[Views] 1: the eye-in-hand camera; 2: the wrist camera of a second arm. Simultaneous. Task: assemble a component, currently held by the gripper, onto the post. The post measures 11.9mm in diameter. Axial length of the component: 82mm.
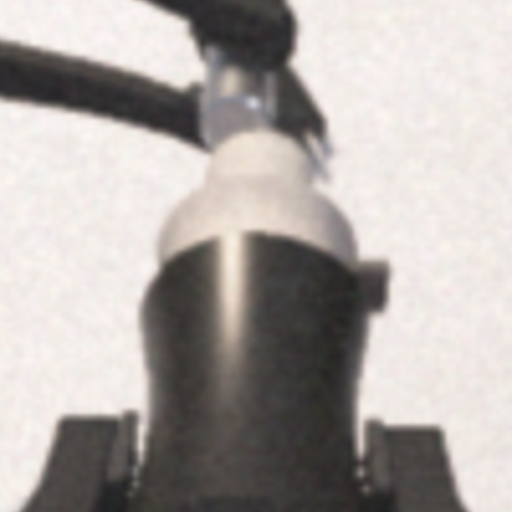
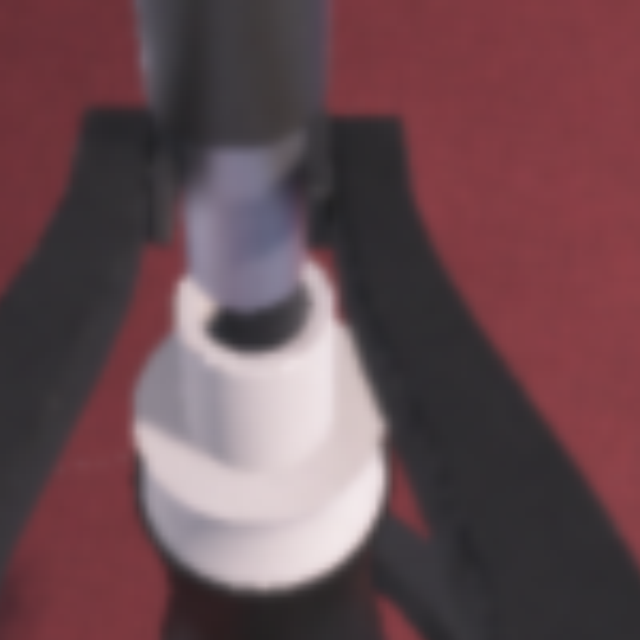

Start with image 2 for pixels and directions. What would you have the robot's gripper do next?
Shift the component 4.0 mm toward the viewer. Then guide it straight on.
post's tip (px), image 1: (237, 129)
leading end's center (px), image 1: (260, 177)
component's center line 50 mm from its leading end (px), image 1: (252, 398)
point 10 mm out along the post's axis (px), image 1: (234, 163)
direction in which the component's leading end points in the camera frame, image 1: [-0.01, -0.61, 0.79]
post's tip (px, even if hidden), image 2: (247, 265)
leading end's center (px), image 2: (254, 305)
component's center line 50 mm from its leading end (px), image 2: (266, 531)
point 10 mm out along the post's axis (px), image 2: (250, 321)
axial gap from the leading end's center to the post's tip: 12.9 mm
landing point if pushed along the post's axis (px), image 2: (250, 233)
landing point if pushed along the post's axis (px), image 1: (261, 132)
